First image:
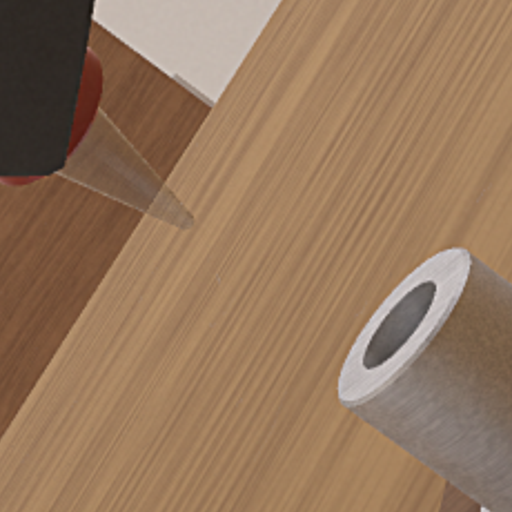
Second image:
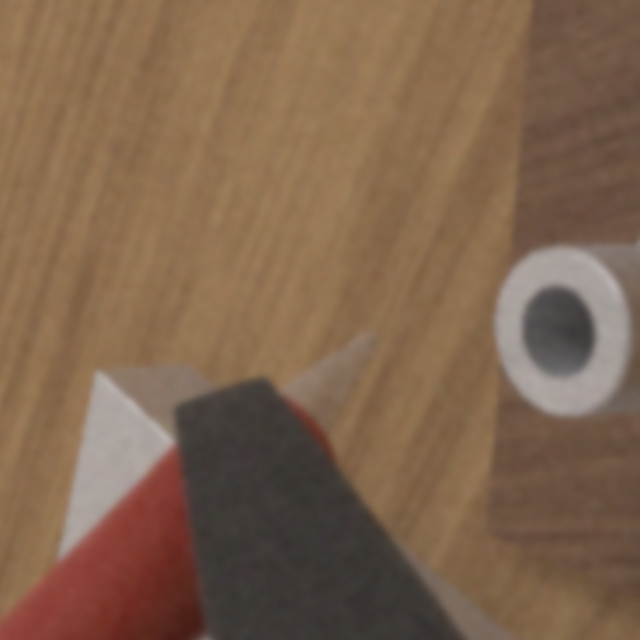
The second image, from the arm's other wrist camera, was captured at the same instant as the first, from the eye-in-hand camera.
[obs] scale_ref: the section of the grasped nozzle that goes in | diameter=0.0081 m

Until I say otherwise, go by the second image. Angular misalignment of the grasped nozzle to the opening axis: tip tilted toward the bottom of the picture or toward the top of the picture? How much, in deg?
Up, 28°
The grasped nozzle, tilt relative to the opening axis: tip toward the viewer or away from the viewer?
Away
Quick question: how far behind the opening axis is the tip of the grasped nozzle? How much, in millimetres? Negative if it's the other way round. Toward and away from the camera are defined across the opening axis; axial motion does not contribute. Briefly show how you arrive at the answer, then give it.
The second image: tip at [371, 338], opening at [557, 331]
The first image: tip at [187, 222], opening at [398, 325]
Let g be the gap along the axis, d the offset away from the second image's camera, and s the offset downward in the second image
s ≈ -0.5 mm
In the second image it looks 18.4 mm out along the axis: 0.68 g + 0.74 d = 18.4
In the first image it looks 21.9 mm out along the axis: 0.95 g + 0.12 d - 0.27 s = 21.9
Solving: g = 22.4 mm, d = 4.3 mm
Answer: 4.3
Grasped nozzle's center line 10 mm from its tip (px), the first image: [121, 173]
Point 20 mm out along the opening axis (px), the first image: [234, 204]
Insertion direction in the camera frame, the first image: [0.82, 0.56, 0.15]
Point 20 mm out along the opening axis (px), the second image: [418, 340]
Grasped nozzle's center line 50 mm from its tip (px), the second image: [104, 630]
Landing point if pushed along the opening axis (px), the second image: [524, 328]
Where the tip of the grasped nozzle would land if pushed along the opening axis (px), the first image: [367, 353]
